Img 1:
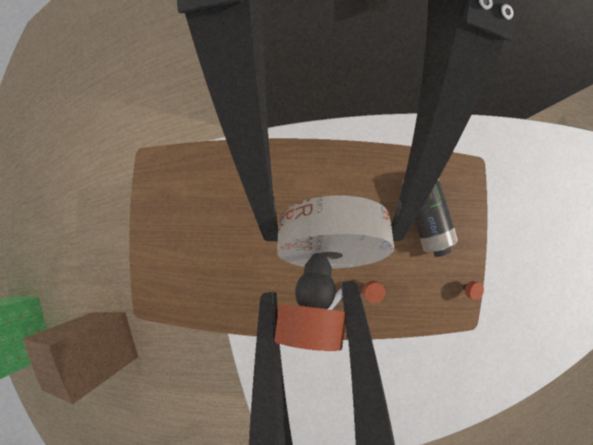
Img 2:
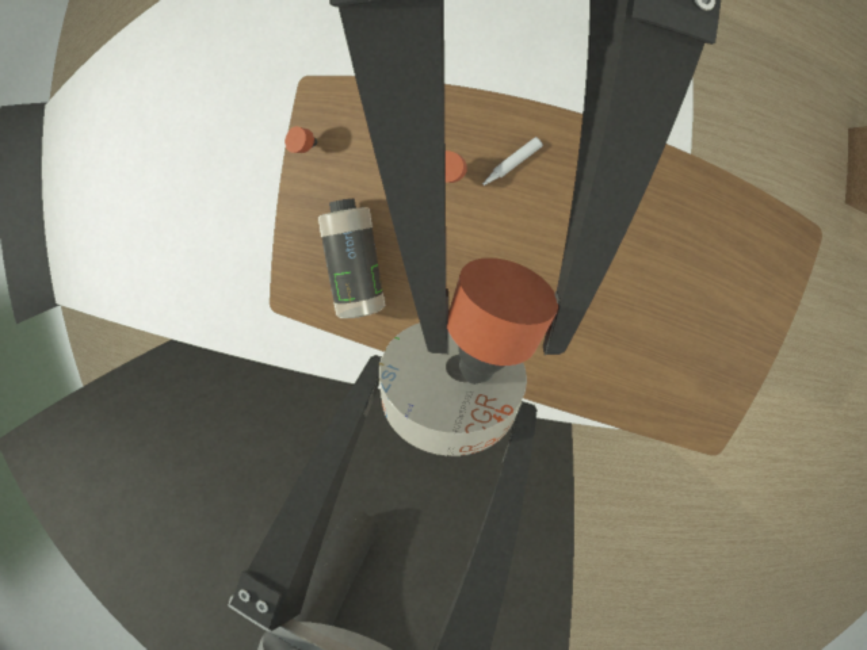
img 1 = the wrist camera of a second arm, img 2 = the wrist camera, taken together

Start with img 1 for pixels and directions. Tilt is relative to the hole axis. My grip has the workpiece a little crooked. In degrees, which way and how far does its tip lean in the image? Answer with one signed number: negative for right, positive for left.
-8°
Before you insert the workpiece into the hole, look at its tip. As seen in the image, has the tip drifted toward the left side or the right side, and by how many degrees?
The right side, 8 degrees
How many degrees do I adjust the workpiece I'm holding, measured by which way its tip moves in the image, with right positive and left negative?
-8°
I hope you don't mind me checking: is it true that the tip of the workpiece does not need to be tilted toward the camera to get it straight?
Yes
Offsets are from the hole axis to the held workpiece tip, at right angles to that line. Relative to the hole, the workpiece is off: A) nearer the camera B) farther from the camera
A
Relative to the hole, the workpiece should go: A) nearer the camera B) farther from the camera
B
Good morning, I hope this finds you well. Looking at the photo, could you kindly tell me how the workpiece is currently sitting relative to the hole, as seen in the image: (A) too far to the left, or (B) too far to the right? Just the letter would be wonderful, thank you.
A
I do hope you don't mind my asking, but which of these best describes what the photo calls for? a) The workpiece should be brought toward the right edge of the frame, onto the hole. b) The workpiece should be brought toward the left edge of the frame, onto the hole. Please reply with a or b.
a
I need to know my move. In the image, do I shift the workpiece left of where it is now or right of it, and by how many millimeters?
Right of it, 4.1 mm
